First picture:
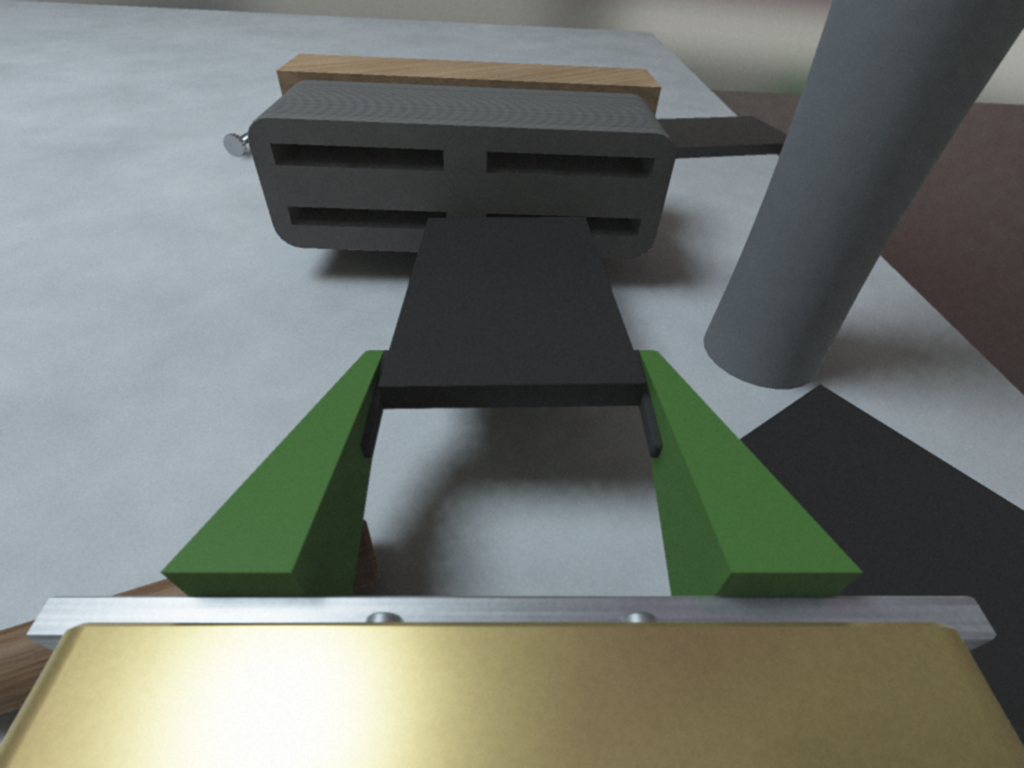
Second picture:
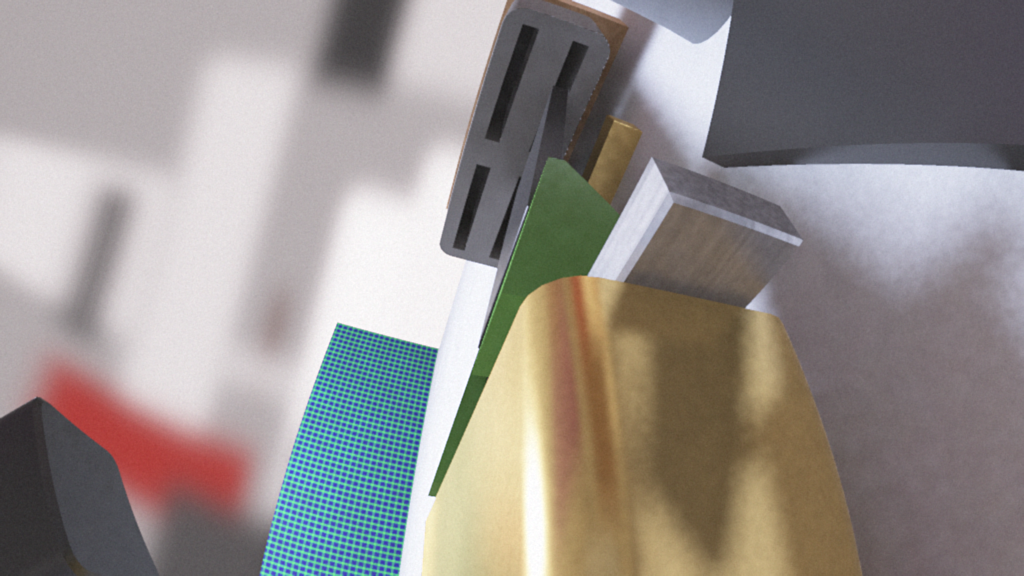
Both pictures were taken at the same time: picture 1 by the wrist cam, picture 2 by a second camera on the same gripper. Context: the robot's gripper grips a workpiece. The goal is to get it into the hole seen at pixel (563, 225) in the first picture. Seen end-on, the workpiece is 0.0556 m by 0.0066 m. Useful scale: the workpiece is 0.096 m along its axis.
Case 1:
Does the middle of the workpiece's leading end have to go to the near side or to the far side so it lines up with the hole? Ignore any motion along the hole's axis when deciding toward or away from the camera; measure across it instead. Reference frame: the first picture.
Far side

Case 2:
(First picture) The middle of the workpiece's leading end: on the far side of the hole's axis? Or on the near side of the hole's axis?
Near side

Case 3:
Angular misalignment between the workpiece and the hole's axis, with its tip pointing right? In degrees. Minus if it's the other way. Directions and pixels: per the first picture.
-1.3

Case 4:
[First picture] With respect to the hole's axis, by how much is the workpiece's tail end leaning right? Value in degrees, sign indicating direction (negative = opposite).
1.3

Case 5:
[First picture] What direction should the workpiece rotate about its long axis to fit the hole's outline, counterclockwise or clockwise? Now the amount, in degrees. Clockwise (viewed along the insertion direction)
Clockwise, 2.3°

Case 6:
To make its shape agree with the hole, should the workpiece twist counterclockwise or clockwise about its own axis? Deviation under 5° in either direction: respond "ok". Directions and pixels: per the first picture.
ok

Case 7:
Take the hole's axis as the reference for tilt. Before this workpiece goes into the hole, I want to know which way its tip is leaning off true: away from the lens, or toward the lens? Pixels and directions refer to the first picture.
Away from the lens
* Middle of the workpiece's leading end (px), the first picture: (506, 226)
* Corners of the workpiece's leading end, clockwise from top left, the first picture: (428, 217), (585, 216), (583, 234), (430, 236)
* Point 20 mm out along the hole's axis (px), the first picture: (568, 252)
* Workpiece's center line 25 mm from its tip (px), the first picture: (507, 255)
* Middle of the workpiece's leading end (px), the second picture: (541, 142)
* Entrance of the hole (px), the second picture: (557, 101)
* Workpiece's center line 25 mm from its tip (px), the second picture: (535, 168)
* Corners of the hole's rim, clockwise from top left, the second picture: (572, 40), (589, 46), (543, 156), (528, 151)
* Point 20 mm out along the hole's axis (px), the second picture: (558, 118)
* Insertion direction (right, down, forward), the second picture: [0.05, -0.71, 0.70]
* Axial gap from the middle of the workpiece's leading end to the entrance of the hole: 2.8 mm
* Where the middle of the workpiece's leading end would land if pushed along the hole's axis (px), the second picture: (541, 140)
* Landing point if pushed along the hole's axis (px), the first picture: (506, 222)
